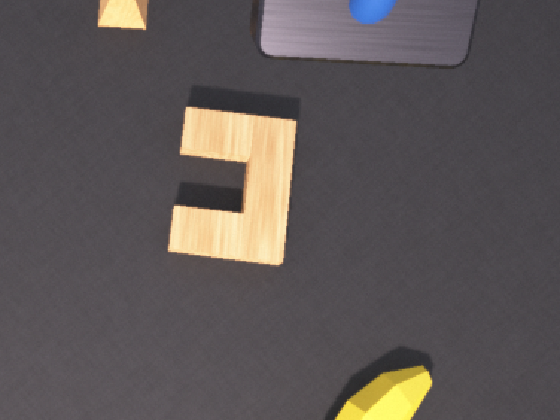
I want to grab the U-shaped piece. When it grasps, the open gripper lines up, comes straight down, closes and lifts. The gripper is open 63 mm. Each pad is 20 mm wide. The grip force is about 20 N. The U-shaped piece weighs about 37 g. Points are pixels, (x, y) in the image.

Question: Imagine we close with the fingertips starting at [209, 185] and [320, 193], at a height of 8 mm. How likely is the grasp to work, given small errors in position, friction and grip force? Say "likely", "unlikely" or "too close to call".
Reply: likely
